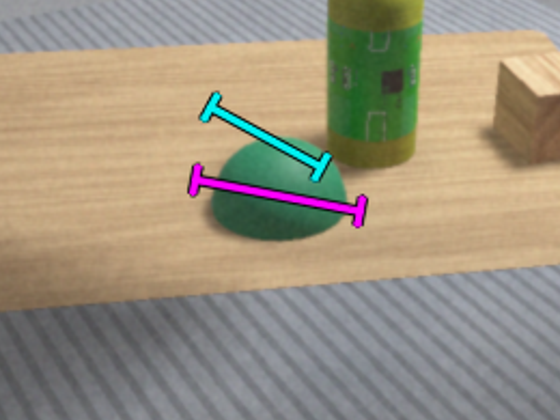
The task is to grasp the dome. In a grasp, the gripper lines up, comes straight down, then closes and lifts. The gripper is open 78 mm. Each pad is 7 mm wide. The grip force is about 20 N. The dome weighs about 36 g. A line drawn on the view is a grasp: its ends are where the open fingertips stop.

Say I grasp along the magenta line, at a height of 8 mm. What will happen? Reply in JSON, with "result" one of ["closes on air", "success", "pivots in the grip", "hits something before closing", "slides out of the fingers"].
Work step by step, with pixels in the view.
Open fingertips: [195, 179] and [360, 211]
Way in: clear.
The fingers overlap it by 22 mm from their tips.
Width at the pads: 57 mm
Once gripped, the pads press on it about 20° from head-on.
Weight: about 36 g
Center of mass: [279, 182], 6 mm horizontally from the middle of where it's gripped
The pads can hold that.
Answer: {"result": "success"}
